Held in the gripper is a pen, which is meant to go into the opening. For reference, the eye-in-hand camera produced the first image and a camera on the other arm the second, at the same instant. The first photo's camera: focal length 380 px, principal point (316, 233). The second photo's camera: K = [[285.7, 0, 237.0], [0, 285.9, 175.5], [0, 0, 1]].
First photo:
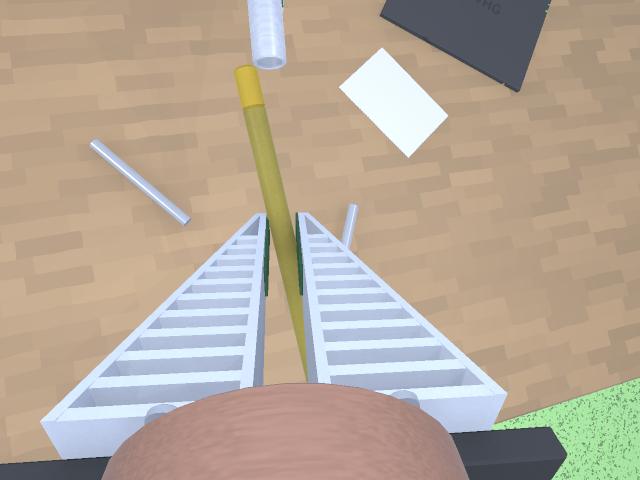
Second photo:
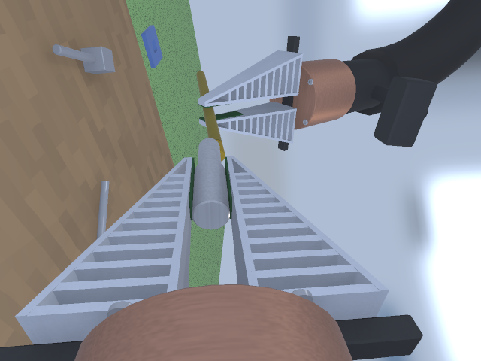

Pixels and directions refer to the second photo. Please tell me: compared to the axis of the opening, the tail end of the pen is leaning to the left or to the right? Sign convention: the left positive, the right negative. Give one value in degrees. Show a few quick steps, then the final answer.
Leading end at (219, 157)
50 mm back along its center line: (210, 117)
If it were straight, that would be at (216, 125)
The difference has a component of 5.8 px to the left
At about 1.36 px/mm, that's 5.8 / 1.36 = 4.3 mm
Its tail end leans asin(4.3 / 50) = 5° that way, so its leading end points to the right
Final answer: 5

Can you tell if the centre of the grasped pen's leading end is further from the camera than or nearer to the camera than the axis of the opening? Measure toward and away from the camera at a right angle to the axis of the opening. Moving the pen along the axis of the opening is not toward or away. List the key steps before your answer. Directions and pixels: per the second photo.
The second photo: leading end at (219, 157), opening at (209, 147)
The first photo: leading end at (244, 67), opening at (269, 63)
Let g be the gap along the axis, d the offset away from the second photo's camera, and s the offset to the right in the second photo
s ≈ 5.4 mm
In the second photo it looks -6.3 mm out along the axis: 0.45 g - 0.89 d + 0.03 s = -6.3
In the first photo it looks 0.9 mm out along the axis: 0.93 g - 0.01 d - 0.38 s = 0.9
Solving: g = 3.3 mm, d = 8.9 mm
Final answer: Further

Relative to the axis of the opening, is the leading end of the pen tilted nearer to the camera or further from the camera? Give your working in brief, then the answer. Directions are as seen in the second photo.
Leading end at (219, 157)
50 mm back along its center line: (210, 117)
If it were straight, that would be at (216, 125)
The difference has a component of 9.1 px nearer to the camera
At about 1.28 px/mm, that's 9.1 / 1.28 = 7.1 mm
Its tail end leans asin(7.1 / 50) = 8° that way, so its leading end points further from the camera
Final answer: Further
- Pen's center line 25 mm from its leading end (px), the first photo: (261, 141)
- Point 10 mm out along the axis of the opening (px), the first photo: (272, 91)
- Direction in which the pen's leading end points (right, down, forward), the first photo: [-0.21, -0.97, -0.14]
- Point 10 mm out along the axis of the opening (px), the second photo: (209, 139)
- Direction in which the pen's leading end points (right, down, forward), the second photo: [0.18, 0.64, -0.75]
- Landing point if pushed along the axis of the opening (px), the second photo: (219, 160)
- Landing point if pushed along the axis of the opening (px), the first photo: (243, 57)

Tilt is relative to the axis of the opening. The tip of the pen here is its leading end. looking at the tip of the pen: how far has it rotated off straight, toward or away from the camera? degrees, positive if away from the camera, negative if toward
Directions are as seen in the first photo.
-5°

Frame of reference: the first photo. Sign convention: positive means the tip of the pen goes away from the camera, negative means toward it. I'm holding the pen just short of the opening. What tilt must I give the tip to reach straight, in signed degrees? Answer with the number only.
5
